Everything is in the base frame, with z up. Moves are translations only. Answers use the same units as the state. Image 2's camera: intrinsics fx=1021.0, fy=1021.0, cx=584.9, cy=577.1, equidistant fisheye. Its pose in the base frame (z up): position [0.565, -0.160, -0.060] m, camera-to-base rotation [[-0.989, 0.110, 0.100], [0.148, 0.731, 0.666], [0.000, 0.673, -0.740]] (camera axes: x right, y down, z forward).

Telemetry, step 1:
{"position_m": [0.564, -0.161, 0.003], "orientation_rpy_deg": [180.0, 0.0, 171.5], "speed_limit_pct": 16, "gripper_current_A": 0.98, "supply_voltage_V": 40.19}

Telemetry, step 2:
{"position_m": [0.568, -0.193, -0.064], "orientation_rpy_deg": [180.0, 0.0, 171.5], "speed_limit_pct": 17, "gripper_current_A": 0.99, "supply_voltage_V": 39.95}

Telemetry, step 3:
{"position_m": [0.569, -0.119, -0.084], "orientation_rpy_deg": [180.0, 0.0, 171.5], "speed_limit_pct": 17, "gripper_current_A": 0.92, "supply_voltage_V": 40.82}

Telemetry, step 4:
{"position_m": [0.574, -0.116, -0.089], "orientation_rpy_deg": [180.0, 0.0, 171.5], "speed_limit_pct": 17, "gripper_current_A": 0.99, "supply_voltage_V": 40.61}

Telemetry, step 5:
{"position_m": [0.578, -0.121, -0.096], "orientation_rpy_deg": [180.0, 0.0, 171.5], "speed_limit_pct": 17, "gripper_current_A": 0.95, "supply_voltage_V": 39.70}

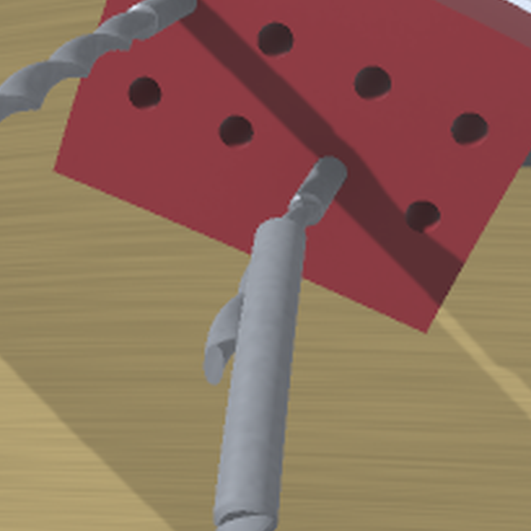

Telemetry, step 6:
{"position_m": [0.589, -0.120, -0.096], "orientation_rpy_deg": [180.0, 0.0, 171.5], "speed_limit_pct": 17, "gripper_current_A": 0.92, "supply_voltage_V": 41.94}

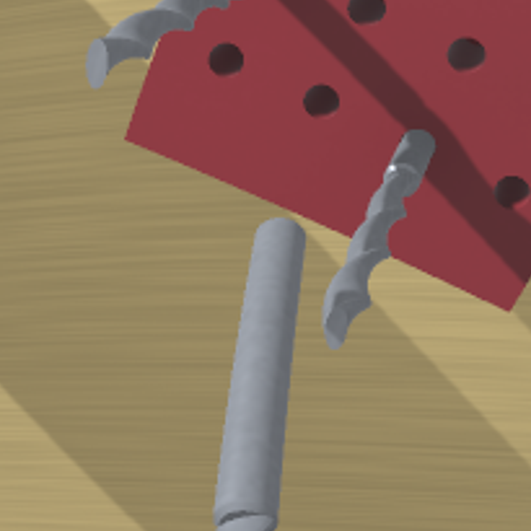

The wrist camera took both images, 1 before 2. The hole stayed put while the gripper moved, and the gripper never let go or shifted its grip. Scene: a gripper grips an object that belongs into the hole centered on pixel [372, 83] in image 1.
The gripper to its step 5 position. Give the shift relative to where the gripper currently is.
[-0.011, -0.001, 0.000]
